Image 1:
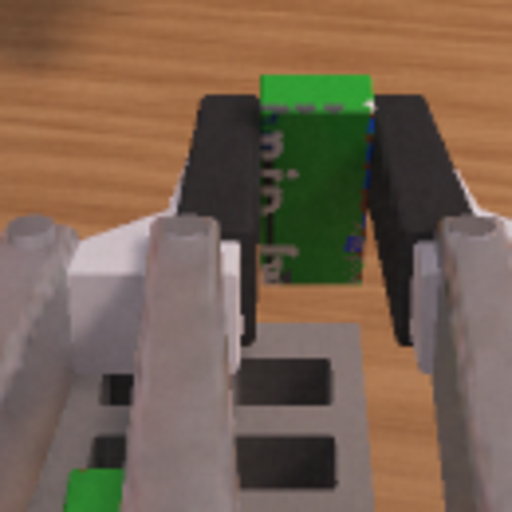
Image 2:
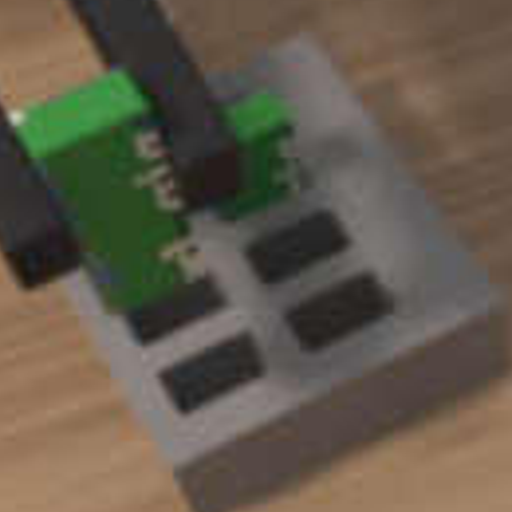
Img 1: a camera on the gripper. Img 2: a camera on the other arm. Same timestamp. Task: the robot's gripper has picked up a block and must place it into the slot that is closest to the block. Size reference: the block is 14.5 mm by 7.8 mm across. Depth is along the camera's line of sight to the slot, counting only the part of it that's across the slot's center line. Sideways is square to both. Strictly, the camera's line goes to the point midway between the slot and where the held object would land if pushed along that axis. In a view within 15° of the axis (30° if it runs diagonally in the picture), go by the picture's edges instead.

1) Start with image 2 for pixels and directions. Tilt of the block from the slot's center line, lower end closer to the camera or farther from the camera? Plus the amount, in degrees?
farther, 1°

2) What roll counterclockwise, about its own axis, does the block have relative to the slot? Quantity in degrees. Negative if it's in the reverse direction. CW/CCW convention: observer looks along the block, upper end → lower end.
0

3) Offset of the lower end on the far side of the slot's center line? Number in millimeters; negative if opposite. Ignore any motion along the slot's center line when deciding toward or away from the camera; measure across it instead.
-1

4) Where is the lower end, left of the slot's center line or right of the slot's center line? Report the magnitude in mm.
left, 4 mm

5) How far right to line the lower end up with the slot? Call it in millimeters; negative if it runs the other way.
4
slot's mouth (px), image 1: [282, 381]
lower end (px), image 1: [310, 266]
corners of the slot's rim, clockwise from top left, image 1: [233, 357], [331, 357], [333, 406], [231, 406]
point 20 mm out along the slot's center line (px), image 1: [283, 297]
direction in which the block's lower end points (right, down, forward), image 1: [0.00, 0.81, 0.59]
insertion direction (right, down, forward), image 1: [0.00, 0.80, 0.59]
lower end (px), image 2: [147, 276]
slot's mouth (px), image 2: [215, 371]
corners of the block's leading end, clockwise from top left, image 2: [87, 280], [183, 234], [208, 273], [110, 320]
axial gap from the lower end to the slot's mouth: 26 mm
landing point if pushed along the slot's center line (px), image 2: [192, 384]
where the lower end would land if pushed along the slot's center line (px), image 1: [307, 379]

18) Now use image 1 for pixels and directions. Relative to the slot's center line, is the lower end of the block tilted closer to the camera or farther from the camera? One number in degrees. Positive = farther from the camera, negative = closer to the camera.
-1
